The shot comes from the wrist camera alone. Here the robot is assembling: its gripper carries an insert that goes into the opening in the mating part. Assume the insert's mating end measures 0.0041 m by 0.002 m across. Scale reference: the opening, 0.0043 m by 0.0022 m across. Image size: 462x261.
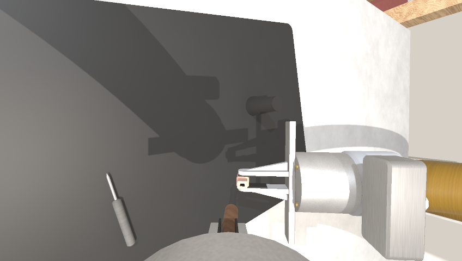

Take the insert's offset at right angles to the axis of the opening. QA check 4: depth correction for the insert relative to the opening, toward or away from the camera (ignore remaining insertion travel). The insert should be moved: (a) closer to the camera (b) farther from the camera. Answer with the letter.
b
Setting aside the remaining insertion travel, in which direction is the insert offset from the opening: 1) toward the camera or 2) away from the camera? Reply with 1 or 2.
1
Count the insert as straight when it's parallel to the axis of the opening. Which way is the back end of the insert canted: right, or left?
It's canted right.
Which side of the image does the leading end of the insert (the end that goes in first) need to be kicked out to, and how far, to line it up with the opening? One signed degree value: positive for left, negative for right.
-2°
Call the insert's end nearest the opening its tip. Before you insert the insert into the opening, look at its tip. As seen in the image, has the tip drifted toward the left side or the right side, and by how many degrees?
The left side, 2 degrees
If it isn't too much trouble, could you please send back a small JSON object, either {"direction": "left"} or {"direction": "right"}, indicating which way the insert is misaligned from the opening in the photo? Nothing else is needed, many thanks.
{"direction": "left"}
